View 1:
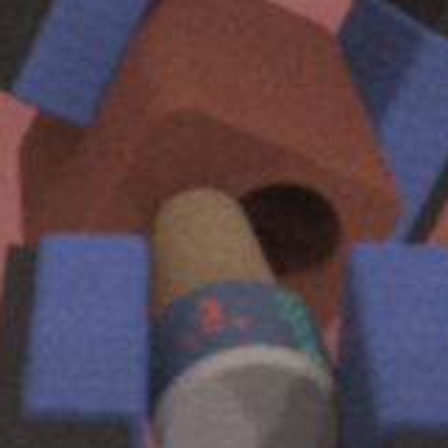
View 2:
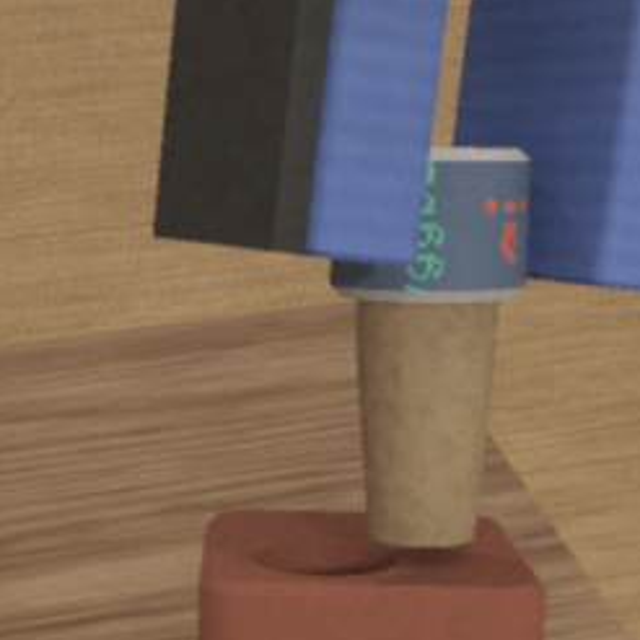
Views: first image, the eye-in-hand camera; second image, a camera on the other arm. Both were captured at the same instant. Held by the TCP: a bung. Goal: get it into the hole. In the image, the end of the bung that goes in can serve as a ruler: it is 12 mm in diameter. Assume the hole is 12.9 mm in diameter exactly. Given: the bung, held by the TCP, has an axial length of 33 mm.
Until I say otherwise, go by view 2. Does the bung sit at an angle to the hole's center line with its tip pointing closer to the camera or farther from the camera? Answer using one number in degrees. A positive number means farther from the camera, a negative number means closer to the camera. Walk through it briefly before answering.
If it were straight, the bung would be seen about 78° from end-on
It's seen about 78° from end-on
Its tail end leans 78 - 78 = 0°
Final answer: 0

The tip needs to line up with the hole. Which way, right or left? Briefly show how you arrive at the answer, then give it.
Tip at (420, 535), hole at (323, 559)
Gap along the axis ≈ 2.0 mm
Pushed straight in, it lands at (419, 557)
Its miss has a component of 96.0 px right
Scale that way ≈ 11.3 px/mm
Offset = 96.0 / 11.3 = 8.5 mm
Final answer: left

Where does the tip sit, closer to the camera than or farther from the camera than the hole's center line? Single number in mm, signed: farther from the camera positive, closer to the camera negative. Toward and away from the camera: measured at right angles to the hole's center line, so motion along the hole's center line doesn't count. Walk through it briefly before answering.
View 2: tip at (420, 535), hole at (323, 559)
View 1: tip at (199, 229), hole at (279, 237)
Let g be the gap along the axis, d the offset away from view 2's camera, and s the offset to the right in view 2
s ≈ 8.5 mm
In view 2 it looks 2.4 mm out along the axis: 0.98 g + 0.22 d - 0.01 s = 2.4
In view 1 it looks -7.5 mm across the axis (right is positive): -0.74 d - 0.67 s = -7.5
Solving: g = 2.0 mm, d = 2.4 mm
Final answer: 2.4

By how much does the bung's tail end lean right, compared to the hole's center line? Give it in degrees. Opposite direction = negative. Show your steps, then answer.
Tip at (420, 535)
30 mm back along its center line: (429, 190)
If it were straight, that would be at (435, 190)
The difference has a component of 6.1 px left
At about 11.81 px/mm, that's 6.1 / 11.81 = 0.5 mm
Its tail end leans asin(0.5 / 30) = 1° that way, so its tip points right
Final answer: -1
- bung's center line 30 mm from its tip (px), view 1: (245, 410)
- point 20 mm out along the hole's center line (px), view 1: (311, 349)
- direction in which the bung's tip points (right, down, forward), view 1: [-0.09, -0.46, 0.88]
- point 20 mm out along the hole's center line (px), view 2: (330, 332)
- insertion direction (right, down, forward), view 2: [-0.02, 0.98, 0.22]
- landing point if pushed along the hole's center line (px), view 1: (197, 219)
